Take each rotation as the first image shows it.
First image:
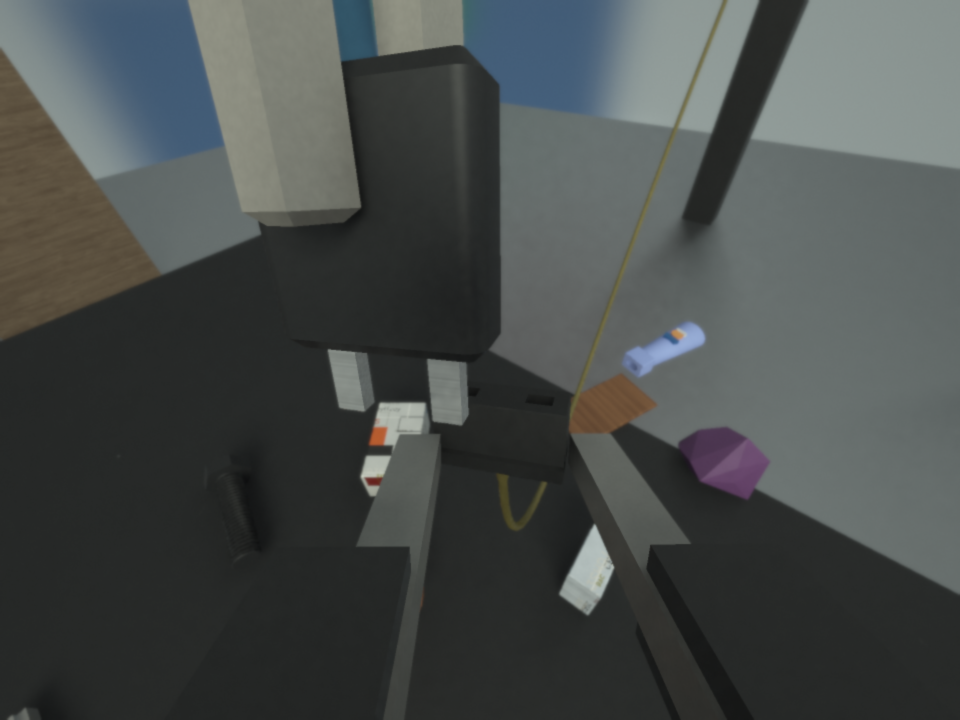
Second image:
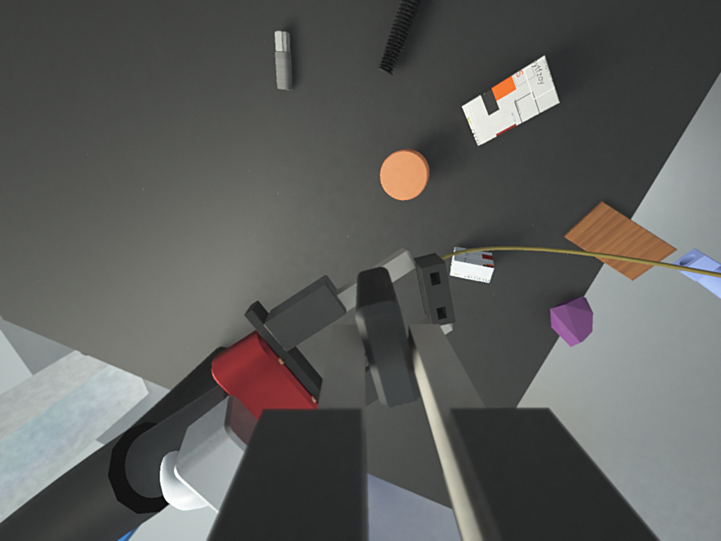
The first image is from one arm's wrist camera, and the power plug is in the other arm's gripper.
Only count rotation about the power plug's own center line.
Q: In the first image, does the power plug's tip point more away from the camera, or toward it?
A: Away
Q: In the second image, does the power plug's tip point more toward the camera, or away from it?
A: Away
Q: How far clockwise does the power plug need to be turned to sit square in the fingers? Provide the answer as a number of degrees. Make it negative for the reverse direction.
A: +14
